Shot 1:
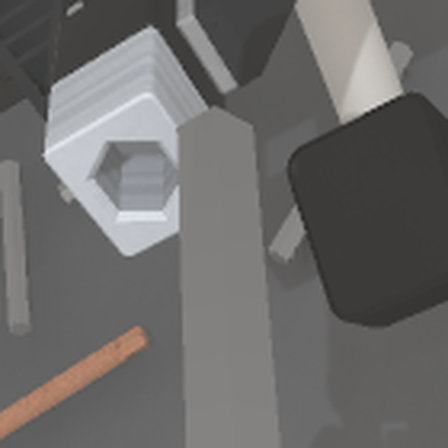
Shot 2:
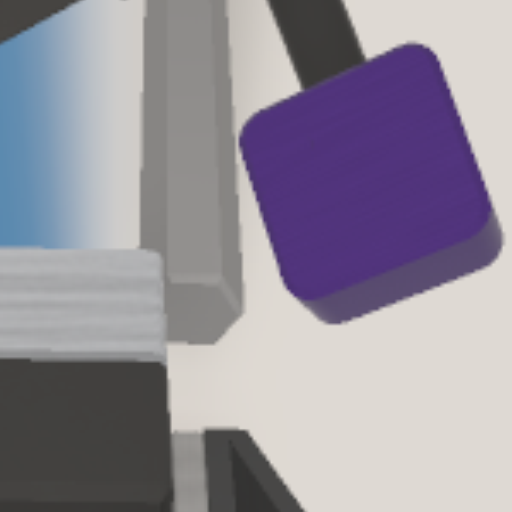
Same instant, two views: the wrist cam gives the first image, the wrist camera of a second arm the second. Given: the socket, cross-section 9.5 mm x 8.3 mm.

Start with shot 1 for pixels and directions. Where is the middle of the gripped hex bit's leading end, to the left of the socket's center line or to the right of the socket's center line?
Right
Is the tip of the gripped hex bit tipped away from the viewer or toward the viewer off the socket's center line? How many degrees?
Away, 1 degree
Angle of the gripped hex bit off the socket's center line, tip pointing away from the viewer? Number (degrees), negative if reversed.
1
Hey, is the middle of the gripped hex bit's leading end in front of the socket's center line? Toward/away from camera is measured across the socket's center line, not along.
Yes
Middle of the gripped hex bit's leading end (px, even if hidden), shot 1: (215, 143)
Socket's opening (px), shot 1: (137, 182)
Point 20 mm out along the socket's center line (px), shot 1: (131, 312)
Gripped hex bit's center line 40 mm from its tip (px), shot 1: (231, 428)
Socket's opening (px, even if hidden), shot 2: (70, 319)
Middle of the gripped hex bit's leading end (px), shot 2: (191, 314)
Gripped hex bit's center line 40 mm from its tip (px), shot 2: (186, 50)
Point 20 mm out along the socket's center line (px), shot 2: (73, 171)
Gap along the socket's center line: 1 mm
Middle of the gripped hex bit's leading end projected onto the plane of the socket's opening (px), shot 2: (192, 324)
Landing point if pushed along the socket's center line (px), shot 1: (215, 136)
